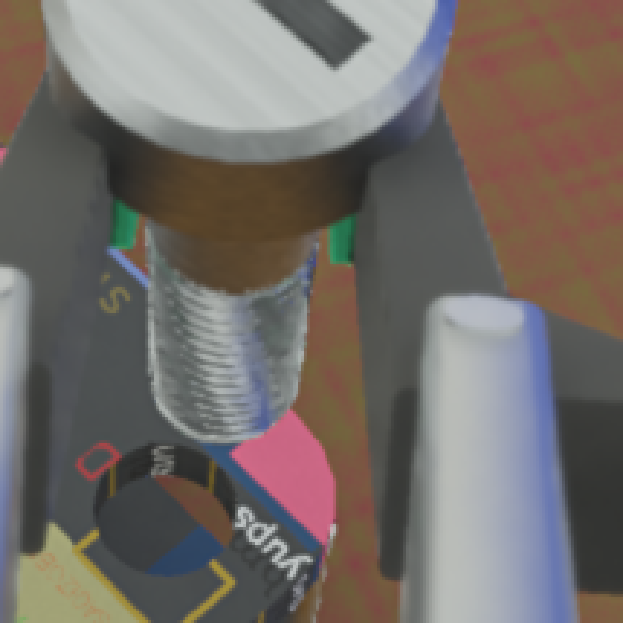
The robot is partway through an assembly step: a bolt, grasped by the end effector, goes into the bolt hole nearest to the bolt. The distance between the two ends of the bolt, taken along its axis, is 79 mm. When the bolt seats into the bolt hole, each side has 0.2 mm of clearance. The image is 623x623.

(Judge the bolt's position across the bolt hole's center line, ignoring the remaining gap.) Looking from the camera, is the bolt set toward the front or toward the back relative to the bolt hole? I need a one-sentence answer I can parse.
It is set toward the back.
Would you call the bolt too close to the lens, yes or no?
No
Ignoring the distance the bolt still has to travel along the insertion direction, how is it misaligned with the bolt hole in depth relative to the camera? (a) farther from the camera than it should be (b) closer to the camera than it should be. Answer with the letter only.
a
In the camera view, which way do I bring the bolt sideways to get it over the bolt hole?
To the left
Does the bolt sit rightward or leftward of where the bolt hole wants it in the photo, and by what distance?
Rightward, 4.8 mm
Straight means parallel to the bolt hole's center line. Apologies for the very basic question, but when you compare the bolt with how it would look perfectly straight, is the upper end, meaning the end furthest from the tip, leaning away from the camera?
No
